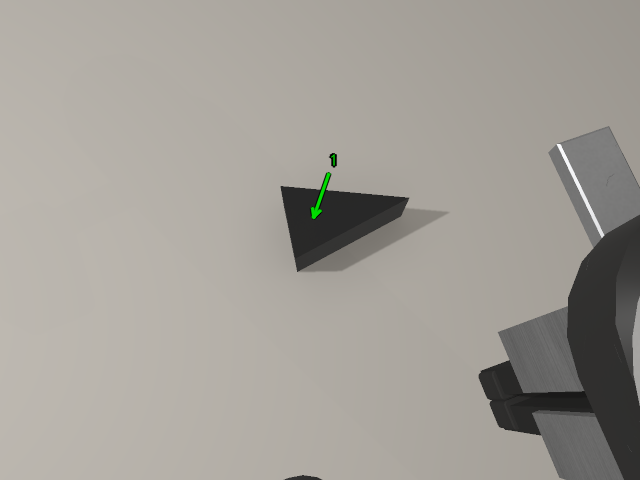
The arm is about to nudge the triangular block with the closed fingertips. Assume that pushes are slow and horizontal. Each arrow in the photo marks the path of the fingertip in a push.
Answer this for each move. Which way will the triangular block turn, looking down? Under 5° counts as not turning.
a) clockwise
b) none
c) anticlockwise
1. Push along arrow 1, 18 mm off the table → c
